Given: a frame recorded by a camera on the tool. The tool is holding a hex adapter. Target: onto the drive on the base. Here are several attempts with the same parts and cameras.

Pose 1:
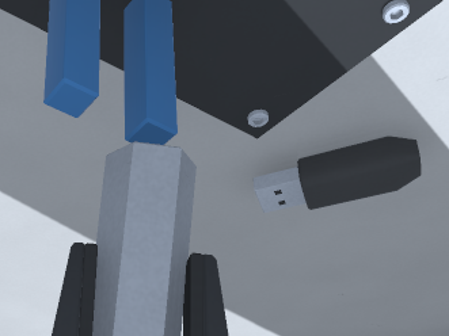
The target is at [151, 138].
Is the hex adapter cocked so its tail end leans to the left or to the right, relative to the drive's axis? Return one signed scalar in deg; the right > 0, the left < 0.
-7
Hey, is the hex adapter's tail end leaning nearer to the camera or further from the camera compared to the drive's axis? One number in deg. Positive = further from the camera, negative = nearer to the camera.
16
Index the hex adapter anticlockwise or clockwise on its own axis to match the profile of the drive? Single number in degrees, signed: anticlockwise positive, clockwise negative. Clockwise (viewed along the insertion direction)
1
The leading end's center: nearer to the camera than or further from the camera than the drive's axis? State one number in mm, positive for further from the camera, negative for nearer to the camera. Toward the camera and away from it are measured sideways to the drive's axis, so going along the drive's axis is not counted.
0.1
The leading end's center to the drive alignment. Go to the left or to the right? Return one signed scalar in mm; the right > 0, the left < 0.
0.0
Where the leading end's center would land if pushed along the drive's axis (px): [150, 138]
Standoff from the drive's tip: 4.2 mm

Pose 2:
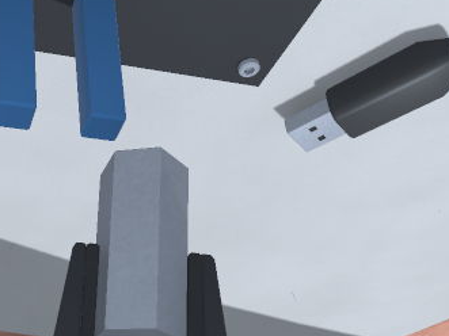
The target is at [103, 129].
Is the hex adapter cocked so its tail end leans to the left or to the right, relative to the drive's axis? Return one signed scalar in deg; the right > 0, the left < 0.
-7
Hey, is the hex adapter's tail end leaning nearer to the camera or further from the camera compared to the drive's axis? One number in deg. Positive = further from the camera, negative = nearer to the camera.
1
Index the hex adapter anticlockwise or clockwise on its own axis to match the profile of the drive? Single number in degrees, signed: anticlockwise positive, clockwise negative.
1
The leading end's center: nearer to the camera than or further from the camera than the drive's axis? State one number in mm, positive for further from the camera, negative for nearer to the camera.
1.1
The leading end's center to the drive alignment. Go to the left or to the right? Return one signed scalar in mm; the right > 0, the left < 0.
-6.0
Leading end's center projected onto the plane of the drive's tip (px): [139, 128]
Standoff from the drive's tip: 8.4 mm

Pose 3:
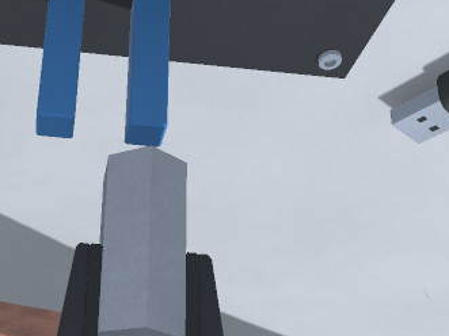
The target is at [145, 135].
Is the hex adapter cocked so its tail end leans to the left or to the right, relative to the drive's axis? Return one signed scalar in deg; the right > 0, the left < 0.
0
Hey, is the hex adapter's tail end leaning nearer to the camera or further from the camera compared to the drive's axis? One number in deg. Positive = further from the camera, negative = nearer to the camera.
0
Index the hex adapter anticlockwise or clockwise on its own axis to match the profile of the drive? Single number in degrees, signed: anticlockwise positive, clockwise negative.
0
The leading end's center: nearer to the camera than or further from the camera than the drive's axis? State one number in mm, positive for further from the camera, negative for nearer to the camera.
0.0
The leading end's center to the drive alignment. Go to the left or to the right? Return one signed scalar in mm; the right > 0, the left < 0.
0.0
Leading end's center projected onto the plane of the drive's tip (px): [145, 135]
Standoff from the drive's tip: 6.8 mm

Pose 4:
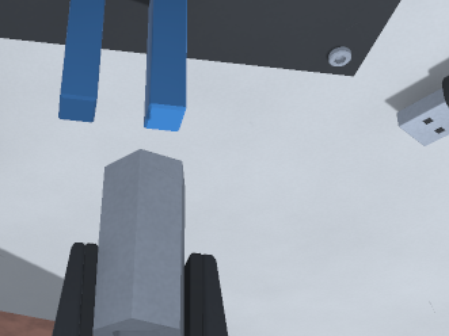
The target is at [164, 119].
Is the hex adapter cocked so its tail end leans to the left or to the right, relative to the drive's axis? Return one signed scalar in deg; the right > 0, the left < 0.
0
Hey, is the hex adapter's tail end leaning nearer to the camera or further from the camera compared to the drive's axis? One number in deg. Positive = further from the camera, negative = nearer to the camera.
-3
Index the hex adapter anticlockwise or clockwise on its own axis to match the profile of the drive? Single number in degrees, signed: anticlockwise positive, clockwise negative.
-16
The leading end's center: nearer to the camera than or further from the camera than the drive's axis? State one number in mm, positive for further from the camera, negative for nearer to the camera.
-0.3
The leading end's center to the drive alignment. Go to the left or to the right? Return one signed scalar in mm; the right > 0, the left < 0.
2.8
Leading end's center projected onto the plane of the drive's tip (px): [147, 118]
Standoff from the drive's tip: 12.2 mm

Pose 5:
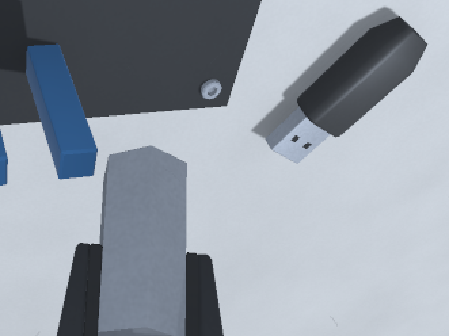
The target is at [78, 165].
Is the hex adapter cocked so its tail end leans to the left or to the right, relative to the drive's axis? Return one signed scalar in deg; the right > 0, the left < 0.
-20
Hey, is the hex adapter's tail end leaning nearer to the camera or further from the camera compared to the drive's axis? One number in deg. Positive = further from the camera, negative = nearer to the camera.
7
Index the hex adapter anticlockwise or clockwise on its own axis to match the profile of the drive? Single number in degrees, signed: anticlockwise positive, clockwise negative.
-2
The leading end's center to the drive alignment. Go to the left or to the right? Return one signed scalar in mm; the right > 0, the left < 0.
-9.9
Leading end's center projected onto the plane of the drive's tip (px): [134, 147]
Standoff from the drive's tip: 5.7 mm

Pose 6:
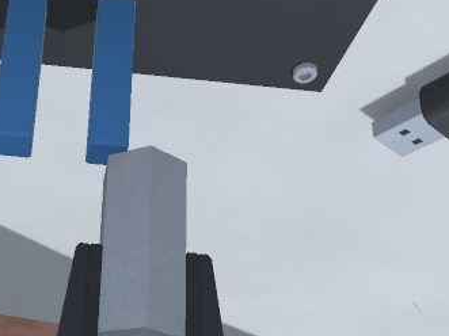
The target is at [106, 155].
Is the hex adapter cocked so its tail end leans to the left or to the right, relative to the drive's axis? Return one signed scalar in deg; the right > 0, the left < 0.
0
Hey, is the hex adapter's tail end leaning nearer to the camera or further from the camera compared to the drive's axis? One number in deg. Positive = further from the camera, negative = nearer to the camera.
0
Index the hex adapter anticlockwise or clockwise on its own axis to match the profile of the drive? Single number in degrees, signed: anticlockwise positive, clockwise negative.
0
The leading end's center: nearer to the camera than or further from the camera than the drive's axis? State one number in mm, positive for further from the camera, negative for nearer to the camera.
3.6
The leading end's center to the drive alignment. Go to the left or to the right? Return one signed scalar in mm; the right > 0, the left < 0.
-6.2
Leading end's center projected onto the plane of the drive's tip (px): [144, 169]
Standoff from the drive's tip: 0.1 mm

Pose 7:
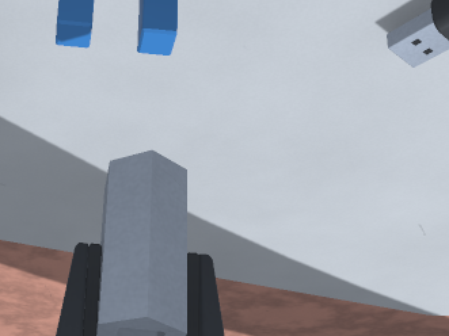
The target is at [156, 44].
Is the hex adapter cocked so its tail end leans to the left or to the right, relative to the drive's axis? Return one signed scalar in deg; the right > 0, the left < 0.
0
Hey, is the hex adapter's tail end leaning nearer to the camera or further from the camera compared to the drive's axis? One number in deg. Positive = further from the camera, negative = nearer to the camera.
-10
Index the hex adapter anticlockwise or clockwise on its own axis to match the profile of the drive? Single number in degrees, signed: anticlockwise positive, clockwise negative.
0
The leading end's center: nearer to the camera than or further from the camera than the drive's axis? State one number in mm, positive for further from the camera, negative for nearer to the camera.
-1.5
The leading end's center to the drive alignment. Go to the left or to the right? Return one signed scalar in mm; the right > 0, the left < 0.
1.3
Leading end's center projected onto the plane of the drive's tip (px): [149, 38]
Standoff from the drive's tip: 28.6 mm

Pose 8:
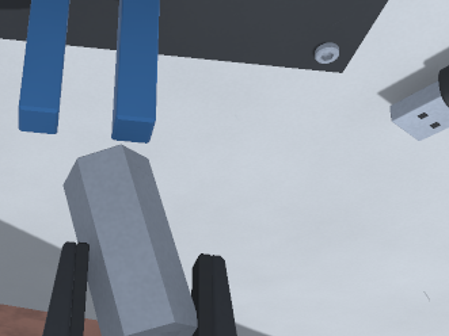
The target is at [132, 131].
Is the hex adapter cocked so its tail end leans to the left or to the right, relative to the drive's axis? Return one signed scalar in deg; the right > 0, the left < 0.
17
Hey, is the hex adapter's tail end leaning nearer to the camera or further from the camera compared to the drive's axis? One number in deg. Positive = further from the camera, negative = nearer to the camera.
1
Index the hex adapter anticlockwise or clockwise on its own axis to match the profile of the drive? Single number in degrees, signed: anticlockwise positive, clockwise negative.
15
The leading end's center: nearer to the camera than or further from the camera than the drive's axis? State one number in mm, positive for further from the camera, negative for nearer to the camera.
4.1
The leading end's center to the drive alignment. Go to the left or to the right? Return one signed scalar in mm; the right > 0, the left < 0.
4.2
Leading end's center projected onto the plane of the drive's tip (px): [106, 146]
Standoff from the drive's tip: 4.7 mm
